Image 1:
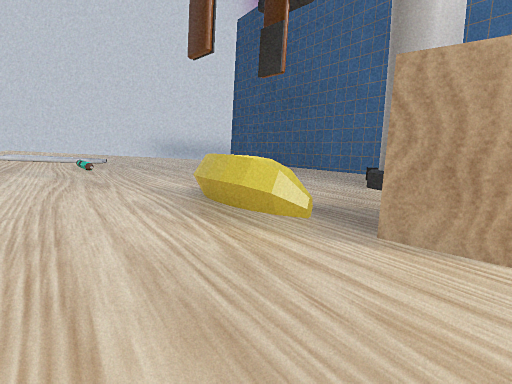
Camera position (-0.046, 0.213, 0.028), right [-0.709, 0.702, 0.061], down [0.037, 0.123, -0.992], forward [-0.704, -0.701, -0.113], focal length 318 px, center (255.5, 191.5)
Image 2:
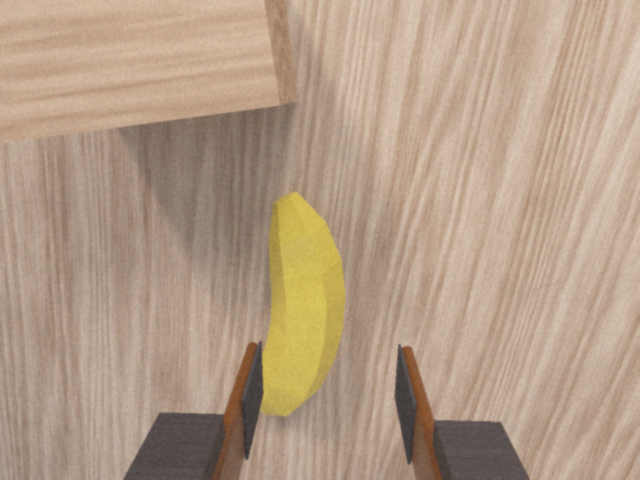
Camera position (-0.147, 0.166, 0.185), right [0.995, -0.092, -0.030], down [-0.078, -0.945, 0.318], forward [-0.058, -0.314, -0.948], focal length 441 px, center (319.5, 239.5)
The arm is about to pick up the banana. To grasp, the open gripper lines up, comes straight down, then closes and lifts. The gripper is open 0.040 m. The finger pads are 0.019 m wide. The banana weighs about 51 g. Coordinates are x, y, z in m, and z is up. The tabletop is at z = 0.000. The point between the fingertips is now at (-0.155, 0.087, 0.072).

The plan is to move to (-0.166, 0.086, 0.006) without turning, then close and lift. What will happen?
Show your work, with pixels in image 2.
Open fingertips: (260, 282) and (350, 284)
Their height above the table: 0.006 m
Way in: clear.
The fingers overlap it by 0.022 m from their tips.
Width at the pads: 0.032 m
Once gripped, the pads press on it head-on.
Weight: about 51 g
Center of mass: (299, 321), 0.015 m horizontally from the middle of where it's gripped
The pads can hold that.
Answer: It's held firmly, and lifts cleanly.

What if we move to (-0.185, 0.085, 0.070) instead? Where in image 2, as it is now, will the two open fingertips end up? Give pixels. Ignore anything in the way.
(170, 374) and (299, 377)
